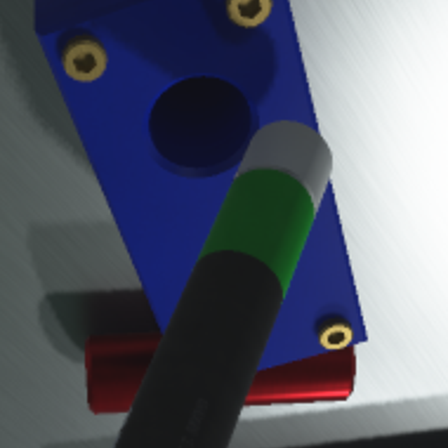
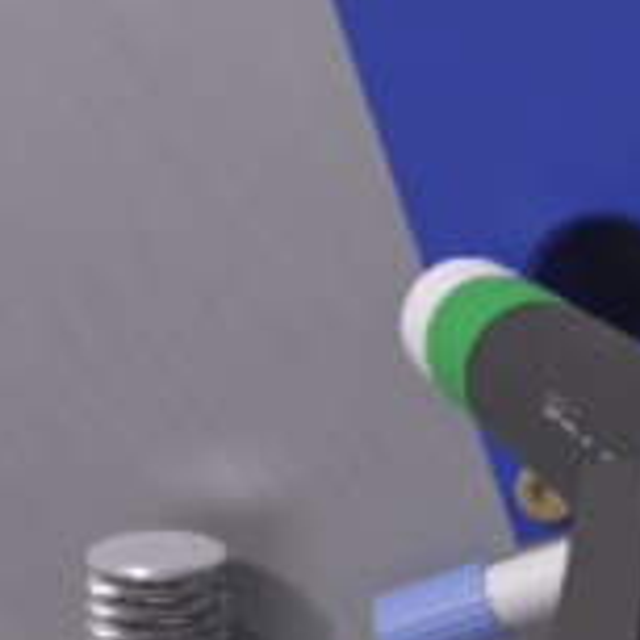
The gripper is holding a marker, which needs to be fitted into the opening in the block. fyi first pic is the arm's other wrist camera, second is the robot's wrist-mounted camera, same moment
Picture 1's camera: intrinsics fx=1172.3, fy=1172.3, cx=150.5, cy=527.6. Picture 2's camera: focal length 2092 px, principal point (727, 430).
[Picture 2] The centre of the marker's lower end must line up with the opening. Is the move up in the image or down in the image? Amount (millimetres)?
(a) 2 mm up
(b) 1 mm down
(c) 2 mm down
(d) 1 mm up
d
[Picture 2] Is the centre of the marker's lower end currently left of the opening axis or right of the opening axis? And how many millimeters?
Left, 13 mm
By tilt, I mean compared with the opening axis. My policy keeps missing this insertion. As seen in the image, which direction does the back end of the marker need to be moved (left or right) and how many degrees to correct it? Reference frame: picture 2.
Left, 22 degrees
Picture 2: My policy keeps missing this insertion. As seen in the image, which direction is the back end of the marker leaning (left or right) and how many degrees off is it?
Right, 22 degrees
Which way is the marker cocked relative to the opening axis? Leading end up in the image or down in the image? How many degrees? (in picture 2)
Down, 2 deg
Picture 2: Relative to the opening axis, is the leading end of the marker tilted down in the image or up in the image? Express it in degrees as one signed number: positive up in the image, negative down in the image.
-2
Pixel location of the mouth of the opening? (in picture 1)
(200, 127)
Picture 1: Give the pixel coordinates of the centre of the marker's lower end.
(291, 155)
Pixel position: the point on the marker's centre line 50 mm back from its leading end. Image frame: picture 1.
(193, 392)
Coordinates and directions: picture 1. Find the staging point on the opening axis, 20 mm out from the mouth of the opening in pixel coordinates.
(212, 207)
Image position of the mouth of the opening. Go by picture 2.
(607, 299)
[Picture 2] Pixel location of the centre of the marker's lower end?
(466, 323)
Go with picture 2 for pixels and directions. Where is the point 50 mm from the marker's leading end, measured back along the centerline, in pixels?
(601, 419)
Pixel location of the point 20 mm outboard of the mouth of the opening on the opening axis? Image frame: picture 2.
(583, 338)
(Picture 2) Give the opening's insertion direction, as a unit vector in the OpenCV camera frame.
[0.06, -0.24, 0.97]
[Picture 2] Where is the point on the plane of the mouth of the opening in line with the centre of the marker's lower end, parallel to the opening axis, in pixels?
(482, 305)
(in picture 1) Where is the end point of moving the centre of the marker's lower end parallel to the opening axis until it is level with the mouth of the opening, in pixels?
(283, 119)
